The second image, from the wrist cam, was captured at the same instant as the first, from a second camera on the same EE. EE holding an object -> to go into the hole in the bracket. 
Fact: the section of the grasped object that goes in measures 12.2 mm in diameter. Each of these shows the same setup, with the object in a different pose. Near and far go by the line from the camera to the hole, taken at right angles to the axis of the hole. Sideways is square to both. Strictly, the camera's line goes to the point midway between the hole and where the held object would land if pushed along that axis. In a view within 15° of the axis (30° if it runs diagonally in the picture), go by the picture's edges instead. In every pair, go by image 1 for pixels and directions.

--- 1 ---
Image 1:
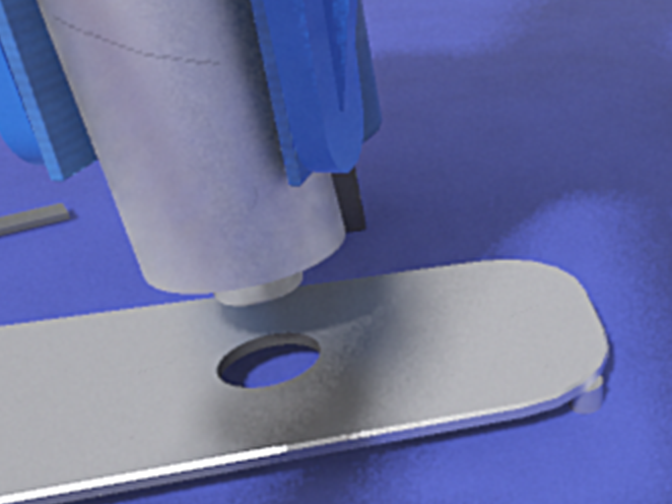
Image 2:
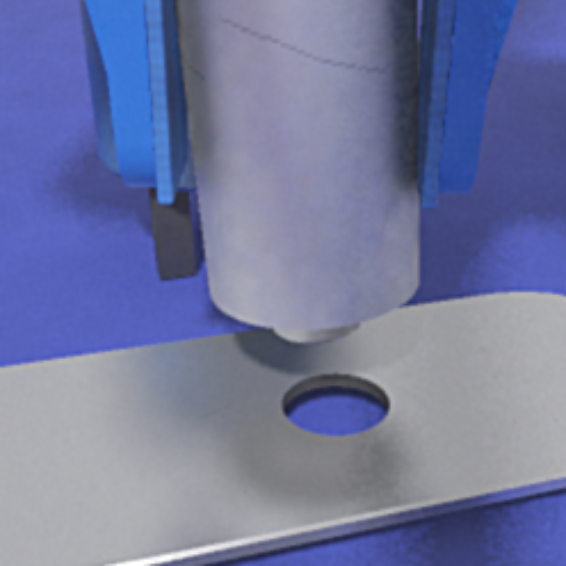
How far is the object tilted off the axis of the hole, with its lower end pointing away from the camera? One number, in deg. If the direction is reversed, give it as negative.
-3.0
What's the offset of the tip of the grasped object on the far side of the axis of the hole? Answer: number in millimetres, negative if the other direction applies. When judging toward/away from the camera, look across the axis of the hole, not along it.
7.5

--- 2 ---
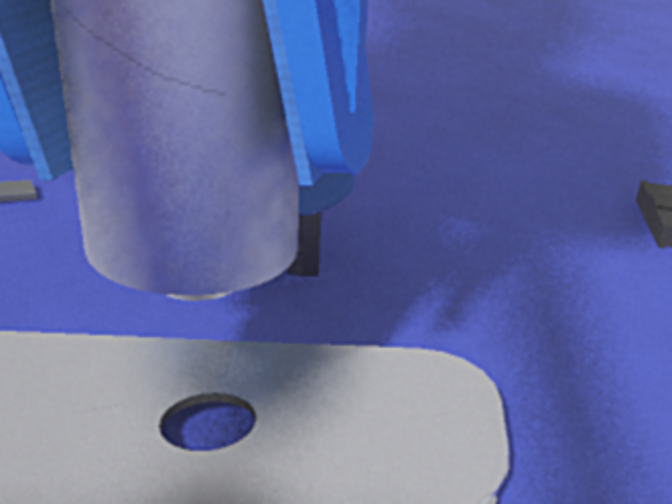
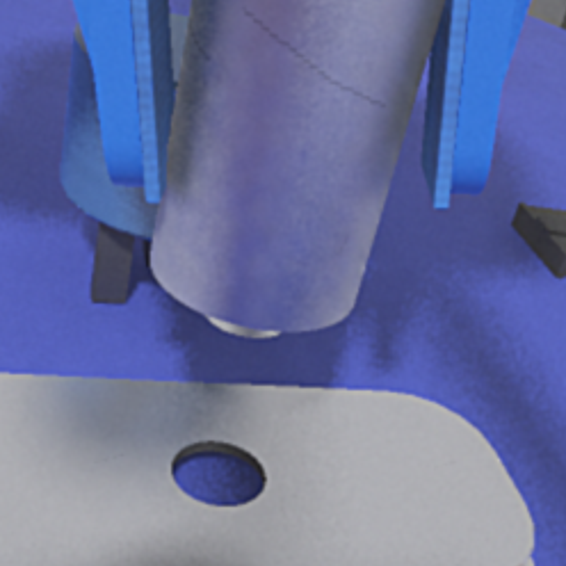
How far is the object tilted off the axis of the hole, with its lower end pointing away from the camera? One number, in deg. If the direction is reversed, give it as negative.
0.0
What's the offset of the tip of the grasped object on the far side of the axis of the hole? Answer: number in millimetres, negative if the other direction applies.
2.4
